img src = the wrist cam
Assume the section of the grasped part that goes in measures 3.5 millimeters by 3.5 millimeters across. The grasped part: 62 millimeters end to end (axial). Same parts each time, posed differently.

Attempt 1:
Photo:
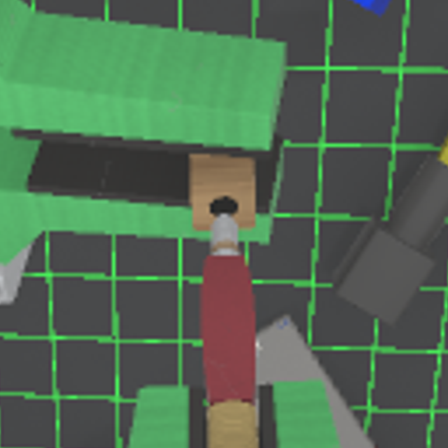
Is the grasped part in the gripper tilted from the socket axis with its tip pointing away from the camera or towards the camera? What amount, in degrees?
0°
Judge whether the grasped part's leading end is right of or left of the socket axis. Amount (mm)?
0.0 mm
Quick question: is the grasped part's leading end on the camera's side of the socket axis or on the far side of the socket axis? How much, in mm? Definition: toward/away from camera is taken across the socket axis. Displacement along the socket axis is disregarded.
0.0 mm
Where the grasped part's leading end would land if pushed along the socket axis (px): [223, 207]

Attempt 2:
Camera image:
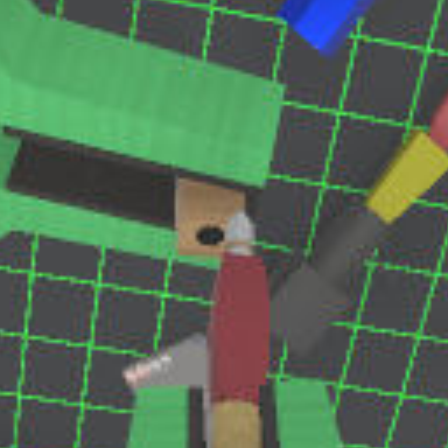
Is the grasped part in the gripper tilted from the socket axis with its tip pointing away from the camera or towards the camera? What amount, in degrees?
0°
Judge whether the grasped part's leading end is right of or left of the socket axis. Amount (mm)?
4.1 mm right
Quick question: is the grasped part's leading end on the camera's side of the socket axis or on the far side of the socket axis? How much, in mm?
3.7 mm to the camera's side
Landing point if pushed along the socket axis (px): [239, 214]

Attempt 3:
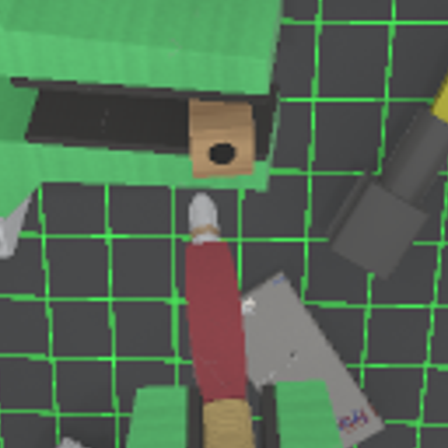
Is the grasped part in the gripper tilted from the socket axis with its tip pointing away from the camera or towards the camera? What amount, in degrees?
5° towards
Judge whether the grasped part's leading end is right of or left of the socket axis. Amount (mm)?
3.2 mm left
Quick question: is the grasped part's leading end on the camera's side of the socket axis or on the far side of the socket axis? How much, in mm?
1.6 mm to the camera's side
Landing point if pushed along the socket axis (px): [198, 146]

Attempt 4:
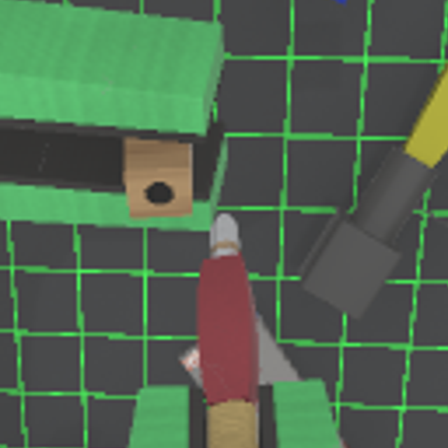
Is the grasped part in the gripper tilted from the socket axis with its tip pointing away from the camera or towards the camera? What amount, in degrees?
0°
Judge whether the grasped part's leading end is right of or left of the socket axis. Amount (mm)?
8.4 mm right
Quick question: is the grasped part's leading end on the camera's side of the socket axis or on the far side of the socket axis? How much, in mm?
3.7 mm to the far side
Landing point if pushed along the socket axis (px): [223, 213]

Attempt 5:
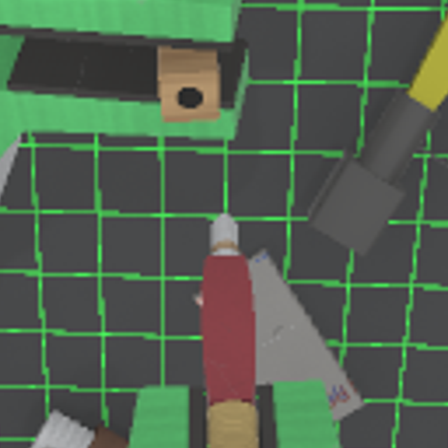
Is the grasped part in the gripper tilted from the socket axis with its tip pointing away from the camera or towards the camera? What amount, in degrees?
0°
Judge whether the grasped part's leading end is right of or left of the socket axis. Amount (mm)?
4.2 mm right
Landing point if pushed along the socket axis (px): [219, 97]

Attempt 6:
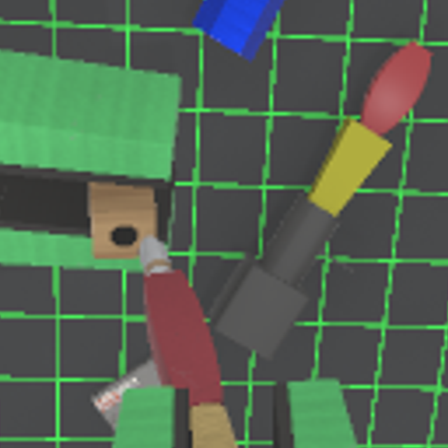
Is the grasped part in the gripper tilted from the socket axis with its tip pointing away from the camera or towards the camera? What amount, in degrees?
2° away
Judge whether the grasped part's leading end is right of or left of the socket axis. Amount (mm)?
3.2 mm right
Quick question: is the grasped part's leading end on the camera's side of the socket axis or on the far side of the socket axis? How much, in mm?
0.7 mm to the far side
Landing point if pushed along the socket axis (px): [148, 236]

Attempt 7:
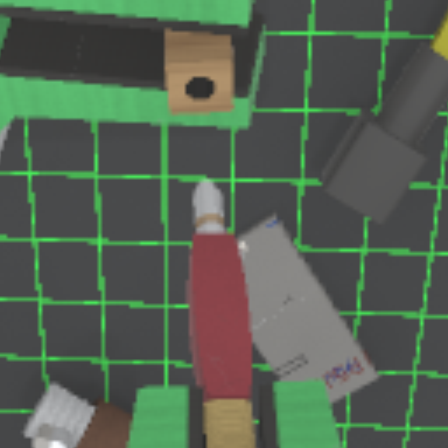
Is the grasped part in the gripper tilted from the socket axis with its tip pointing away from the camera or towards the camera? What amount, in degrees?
6° towards
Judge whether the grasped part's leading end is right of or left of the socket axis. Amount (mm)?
0.3 mm right
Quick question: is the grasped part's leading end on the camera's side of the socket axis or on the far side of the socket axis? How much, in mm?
4.4 mm to the far side
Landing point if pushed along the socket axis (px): [203, 114]
